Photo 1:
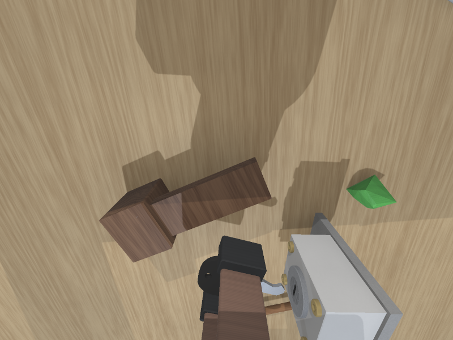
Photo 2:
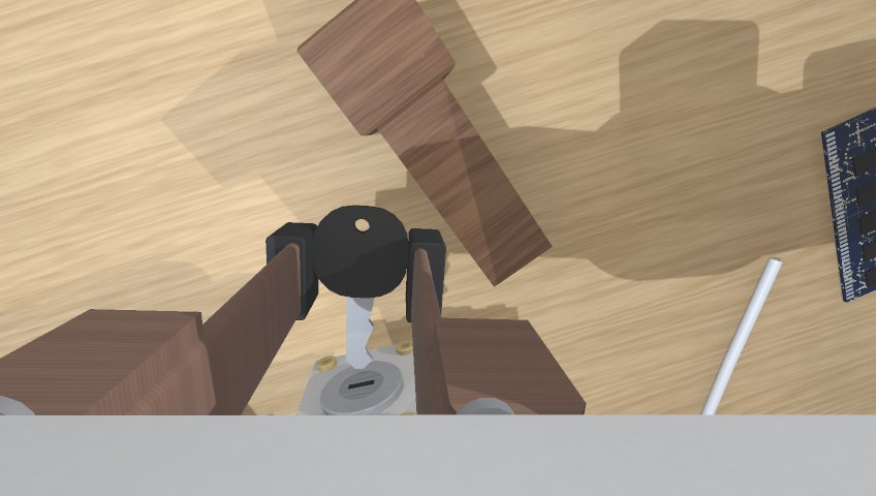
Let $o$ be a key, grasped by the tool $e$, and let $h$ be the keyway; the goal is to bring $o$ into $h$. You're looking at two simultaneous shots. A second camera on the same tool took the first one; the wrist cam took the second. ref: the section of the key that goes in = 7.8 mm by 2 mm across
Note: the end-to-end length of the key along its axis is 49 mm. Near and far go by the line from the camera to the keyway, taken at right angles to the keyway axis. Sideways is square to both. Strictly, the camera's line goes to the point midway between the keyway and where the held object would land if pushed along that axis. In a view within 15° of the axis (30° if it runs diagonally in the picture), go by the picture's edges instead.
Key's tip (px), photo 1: [283, 290]
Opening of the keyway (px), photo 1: [294, 290]
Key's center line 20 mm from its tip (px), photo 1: [250, 282]
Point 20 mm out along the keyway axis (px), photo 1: [259, 289]
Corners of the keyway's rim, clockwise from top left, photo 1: [294, 283], [296, 287], [293, 297], [292, 293]
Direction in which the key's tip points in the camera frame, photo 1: [0.96, 0.26, 0.10]
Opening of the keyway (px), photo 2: [361, 384]
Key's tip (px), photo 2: [359, 367]
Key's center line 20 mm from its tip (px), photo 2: [360, 305]
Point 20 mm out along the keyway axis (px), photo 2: [345, 327]
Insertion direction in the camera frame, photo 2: [0.17, 0.94, 0.30]
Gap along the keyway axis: 6.6 mm
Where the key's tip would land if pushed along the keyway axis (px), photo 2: [364, 385]
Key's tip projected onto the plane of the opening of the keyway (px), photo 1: [295, 290]

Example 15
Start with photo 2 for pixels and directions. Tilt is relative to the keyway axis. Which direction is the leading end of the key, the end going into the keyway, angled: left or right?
left

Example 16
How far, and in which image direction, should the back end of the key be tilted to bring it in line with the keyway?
14° to the left

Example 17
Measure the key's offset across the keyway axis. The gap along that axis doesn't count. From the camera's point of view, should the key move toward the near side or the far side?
Toward the far side.

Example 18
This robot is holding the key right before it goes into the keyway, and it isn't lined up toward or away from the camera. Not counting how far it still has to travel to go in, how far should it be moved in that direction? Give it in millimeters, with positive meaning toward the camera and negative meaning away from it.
-1.0 mm
